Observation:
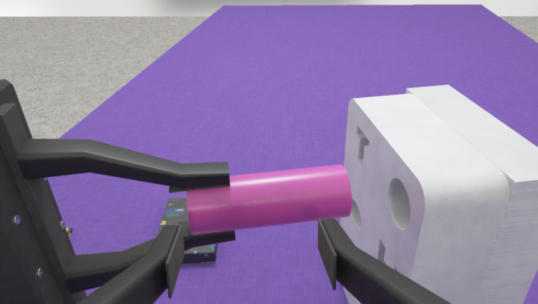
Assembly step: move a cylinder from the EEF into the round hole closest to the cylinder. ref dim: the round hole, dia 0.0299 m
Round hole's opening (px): (398, 203)
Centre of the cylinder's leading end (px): (343, 190)
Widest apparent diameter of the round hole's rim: 52 px
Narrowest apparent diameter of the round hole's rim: 21 px
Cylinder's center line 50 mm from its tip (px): (254, 200)
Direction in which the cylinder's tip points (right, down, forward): [0.99, -0.10, 0.10]
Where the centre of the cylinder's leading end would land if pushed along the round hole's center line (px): (398, 184)
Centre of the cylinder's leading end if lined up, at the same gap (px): (344, 209)
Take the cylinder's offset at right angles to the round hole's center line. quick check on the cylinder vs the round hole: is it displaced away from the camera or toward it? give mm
toward the camera, 4 mm
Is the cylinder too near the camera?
Yes
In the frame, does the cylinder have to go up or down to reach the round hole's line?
It has to go down in the frame.
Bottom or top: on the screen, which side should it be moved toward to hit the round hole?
bottom
